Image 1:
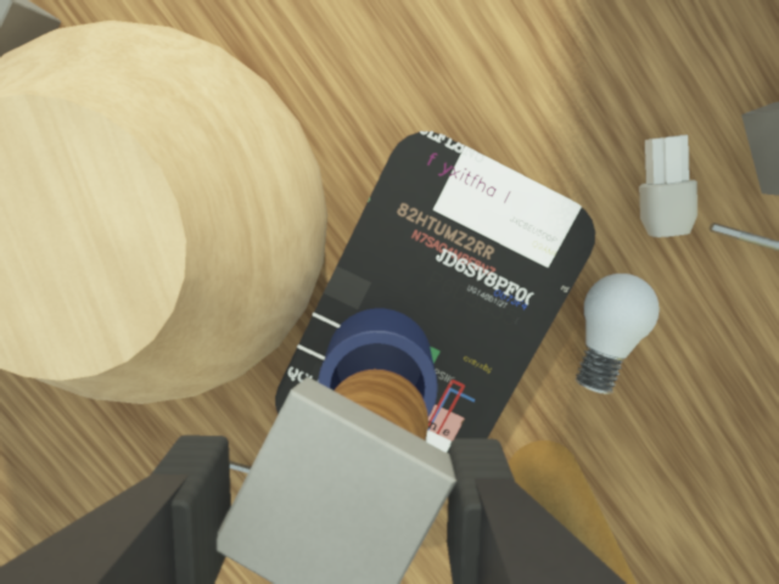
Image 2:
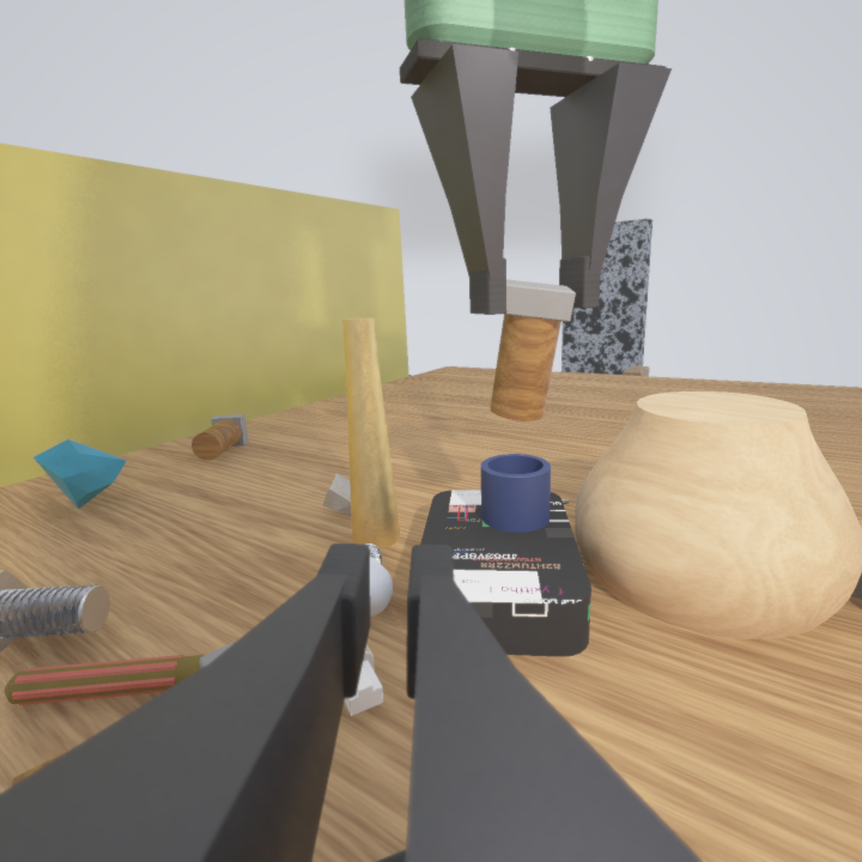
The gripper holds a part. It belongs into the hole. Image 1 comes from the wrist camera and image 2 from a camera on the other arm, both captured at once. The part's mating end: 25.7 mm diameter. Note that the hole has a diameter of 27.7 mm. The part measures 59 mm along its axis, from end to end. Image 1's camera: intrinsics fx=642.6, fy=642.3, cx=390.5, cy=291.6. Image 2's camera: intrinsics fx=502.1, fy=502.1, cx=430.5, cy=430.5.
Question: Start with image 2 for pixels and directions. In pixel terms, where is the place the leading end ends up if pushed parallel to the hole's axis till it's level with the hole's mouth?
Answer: [516, 465]

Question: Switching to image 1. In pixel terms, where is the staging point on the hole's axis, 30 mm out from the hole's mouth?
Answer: [374, 431]

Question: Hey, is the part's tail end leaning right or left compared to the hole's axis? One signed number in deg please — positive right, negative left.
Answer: -6

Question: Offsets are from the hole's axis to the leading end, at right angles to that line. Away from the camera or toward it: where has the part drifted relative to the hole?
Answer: Toward it

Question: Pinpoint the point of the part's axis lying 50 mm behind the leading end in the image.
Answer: [340, 494]

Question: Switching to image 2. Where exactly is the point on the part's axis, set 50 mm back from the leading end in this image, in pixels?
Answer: [534, 306]

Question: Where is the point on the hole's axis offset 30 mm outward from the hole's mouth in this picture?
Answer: [515, 406]

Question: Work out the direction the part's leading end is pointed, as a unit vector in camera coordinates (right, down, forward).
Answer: [-0.10, 0.92, 0.37]

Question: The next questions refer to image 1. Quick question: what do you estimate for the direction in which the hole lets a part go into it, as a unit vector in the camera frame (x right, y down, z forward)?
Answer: [0.00, -0.20, 0.98]

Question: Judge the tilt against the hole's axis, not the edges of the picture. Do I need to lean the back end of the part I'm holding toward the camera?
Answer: No.

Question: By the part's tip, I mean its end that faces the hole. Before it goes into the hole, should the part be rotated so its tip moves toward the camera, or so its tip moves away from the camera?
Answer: It should be rotated so its tip moves toward the camera.

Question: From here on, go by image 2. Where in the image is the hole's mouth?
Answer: [515, 464]

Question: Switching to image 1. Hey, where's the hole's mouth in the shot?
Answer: [377, 389]

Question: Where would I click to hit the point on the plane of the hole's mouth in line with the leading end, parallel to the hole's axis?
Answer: [378, 383]

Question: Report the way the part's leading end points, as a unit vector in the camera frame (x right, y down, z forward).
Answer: [0.10, -0.05, 0.99]

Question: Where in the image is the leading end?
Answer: [376, 421]

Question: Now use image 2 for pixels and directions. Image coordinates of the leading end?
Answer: [516, 411]
